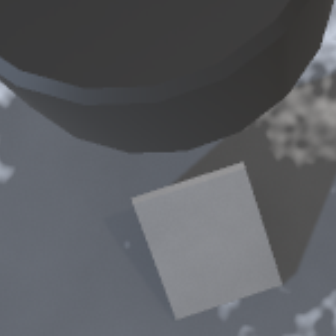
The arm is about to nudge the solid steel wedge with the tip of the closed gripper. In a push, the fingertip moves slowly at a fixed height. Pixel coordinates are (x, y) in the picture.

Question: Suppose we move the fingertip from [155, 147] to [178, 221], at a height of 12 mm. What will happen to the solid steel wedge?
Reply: It slides, and turns counterclockwise by about 30° (seen from above).
